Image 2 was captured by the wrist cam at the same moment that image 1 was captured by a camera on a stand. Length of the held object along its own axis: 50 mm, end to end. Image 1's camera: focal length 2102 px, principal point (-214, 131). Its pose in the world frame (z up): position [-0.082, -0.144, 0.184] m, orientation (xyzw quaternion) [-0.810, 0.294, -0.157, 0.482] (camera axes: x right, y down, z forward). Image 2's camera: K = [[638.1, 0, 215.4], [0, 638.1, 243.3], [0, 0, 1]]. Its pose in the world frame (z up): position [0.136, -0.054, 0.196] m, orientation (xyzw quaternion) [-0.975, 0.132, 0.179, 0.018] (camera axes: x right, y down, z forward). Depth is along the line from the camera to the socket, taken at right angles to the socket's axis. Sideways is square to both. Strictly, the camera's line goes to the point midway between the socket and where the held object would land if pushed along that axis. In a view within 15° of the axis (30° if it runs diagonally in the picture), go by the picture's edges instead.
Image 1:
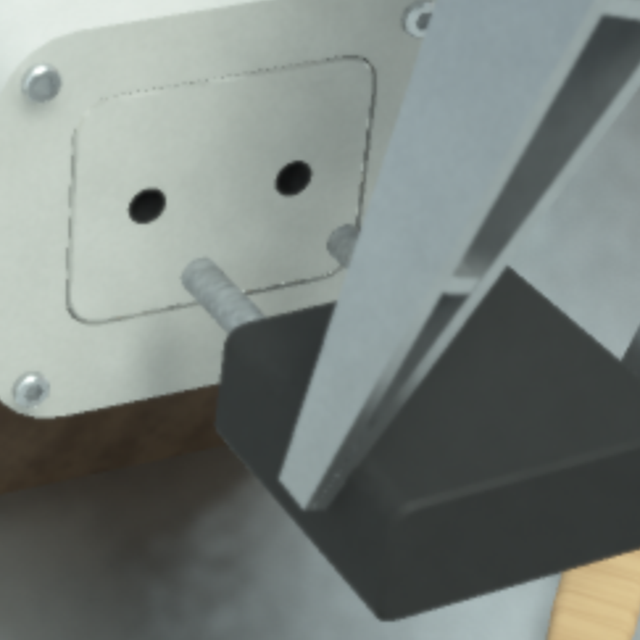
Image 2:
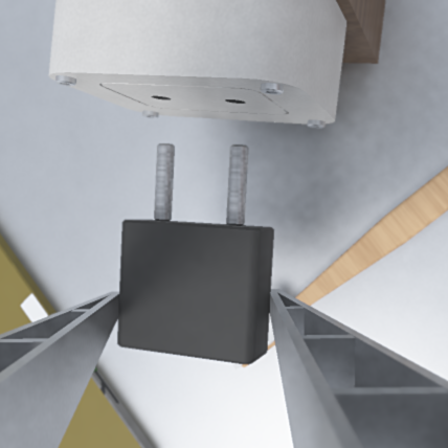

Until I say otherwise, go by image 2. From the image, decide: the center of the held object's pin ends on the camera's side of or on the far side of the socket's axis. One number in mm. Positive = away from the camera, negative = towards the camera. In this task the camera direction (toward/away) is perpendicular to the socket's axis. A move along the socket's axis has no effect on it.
2

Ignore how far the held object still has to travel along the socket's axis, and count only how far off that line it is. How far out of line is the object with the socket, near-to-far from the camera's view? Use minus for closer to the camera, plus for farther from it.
+2 mm

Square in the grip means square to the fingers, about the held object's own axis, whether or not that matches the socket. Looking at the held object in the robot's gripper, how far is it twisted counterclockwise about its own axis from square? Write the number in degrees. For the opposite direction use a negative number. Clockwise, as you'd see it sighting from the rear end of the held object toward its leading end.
19

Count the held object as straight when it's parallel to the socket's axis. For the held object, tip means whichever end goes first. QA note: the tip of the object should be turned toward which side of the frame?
Right

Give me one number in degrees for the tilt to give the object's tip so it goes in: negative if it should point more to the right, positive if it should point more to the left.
-3°

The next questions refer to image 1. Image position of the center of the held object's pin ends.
(269, 254)

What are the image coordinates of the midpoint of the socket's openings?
(221, 192)

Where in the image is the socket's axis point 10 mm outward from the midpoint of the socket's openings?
(261, 234)

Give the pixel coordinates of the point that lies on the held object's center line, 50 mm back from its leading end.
(544, 526)

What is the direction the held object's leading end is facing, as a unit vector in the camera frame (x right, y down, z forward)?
[-0.34, -0.47, 0.81]

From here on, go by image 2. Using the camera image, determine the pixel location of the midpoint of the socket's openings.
(197, 99)

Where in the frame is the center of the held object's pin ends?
(202, 144)

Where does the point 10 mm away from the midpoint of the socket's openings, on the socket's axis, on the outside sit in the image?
(192, 142)

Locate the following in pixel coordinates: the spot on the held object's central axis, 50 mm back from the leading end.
(191, 349)

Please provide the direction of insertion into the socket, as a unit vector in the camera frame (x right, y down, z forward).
[0.11, -0.99, -0.05]

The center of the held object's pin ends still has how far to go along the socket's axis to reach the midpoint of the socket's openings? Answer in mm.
10 mm

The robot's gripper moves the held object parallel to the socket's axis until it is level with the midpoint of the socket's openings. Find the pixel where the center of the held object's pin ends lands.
(206, 102)

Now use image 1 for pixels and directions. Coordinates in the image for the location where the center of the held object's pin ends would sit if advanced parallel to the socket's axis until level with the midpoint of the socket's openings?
(228, 211)
